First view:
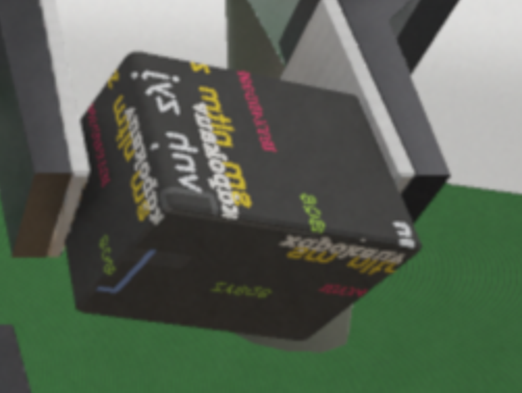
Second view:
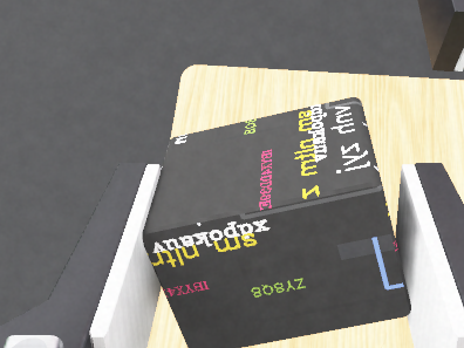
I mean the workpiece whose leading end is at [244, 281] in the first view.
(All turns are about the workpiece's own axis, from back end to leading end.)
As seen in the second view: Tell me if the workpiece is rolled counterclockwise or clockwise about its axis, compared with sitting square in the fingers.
counterclockwise
